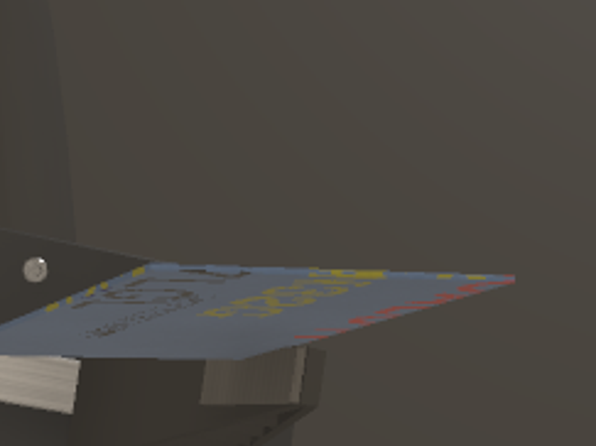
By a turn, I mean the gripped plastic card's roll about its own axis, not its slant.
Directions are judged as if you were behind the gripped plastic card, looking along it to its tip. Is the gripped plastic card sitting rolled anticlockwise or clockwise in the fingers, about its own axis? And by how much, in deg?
Clockwise, 9.1°
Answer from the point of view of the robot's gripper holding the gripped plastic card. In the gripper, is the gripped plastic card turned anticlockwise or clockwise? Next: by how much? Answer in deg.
Clockwise, 9.1°
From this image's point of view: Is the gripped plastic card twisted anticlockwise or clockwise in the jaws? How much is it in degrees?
Anticlockwise, 9.1°
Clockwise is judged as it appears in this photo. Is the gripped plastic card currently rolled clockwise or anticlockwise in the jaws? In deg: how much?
Anticlockwise, 9.1°
